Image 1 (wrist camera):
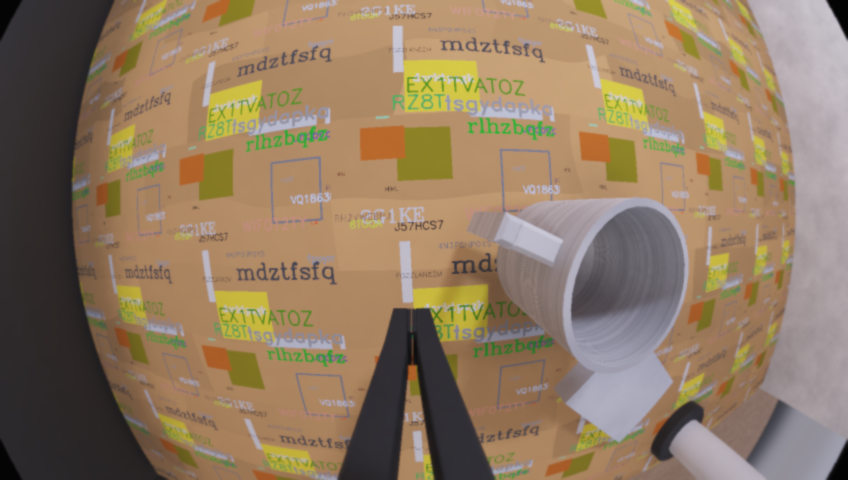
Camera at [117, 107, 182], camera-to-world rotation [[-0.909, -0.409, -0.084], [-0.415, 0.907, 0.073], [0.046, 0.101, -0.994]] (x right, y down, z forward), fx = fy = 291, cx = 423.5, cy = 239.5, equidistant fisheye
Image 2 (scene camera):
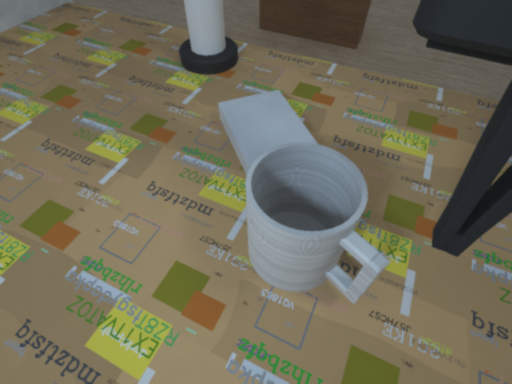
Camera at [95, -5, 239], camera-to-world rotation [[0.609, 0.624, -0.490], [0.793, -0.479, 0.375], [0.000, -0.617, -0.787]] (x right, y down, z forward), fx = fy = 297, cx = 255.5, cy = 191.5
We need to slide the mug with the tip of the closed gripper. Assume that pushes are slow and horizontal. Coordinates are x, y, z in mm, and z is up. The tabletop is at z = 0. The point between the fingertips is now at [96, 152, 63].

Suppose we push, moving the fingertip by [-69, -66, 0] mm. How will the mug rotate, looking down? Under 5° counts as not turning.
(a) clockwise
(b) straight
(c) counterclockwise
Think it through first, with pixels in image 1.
The push goes from [411, 325] to [598, 251].
In image 1, it goes mostly right.
The center of mass is at [570, 265]. Projected to the push's height, it's at [595, 274].
The push's line passes above the center of mass.
Pushing right, above the center of mass, turns it clockwise.
Answer: a

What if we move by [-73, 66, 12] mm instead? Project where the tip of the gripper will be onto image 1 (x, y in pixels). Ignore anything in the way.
[485, 472]

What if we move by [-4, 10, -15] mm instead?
[411, 332]

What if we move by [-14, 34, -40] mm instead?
[409, 355]
